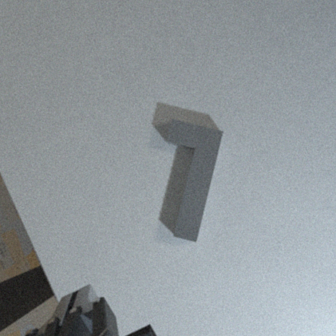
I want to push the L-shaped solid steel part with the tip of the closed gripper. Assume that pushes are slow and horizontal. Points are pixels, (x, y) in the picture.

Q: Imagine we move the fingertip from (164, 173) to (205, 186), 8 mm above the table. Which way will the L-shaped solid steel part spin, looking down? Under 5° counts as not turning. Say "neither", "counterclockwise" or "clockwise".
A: counterclockwise
